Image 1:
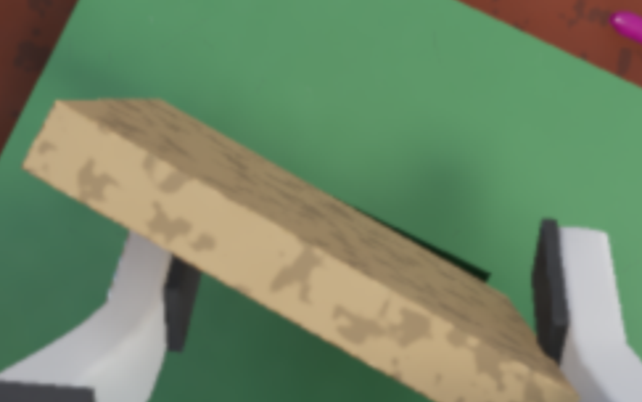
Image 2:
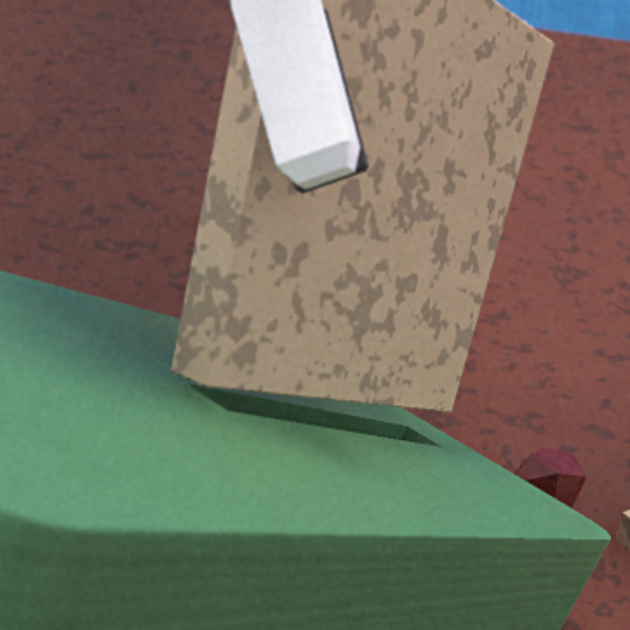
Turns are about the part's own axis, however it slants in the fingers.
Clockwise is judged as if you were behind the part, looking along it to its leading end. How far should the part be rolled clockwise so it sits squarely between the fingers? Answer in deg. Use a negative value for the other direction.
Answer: -26
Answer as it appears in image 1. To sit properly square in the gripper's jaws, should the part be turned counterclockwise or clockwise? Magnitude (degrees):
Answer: Counterclockwise, 26°
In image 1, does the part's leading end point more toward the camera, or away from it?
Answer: Away
